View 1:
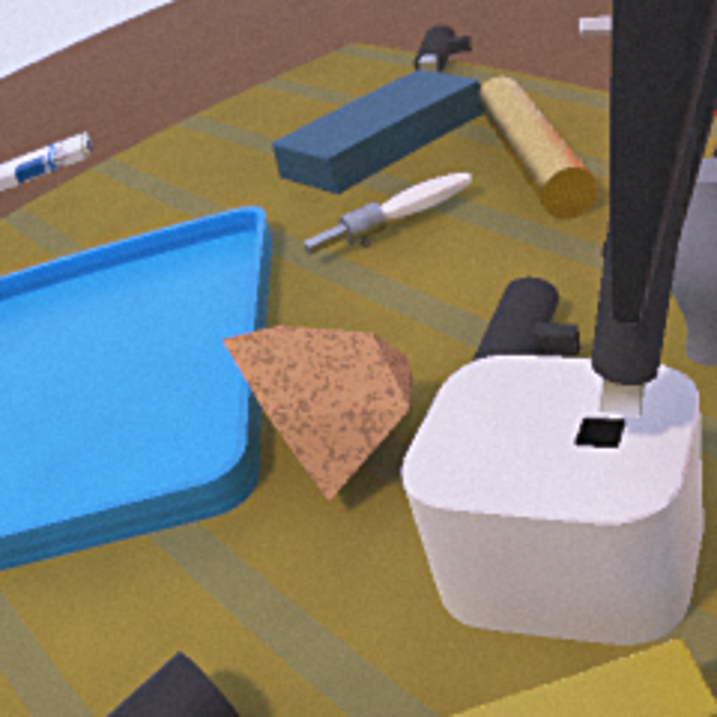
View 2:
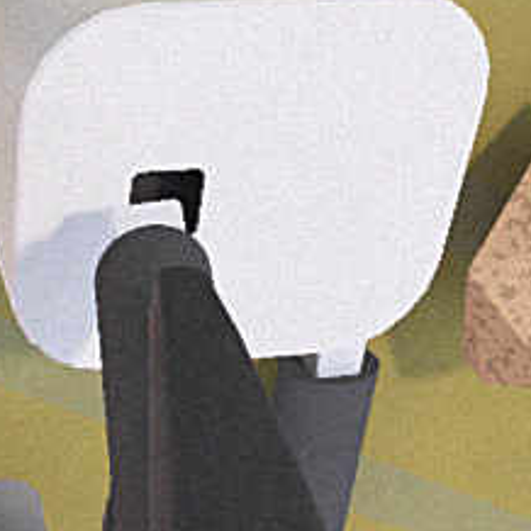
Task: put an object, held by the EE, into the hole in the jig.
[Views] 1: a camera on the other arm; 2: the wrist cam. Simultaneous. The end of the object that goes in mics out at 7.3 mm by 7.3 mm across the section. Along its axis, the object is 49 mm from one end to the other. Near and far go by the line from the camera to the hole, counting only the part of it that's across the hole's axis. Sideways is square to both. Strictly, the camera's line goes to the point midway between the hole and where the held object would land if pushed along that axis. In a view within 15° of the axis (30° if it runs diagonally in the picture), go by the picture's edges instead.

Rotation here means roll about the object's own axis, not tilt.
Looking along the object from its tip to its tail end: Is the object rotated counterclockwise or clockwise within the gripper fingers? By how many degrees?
clockwise, 11.6°

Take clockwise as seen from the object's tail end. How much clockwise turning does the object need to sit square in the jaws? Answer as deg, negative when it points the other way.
11.6
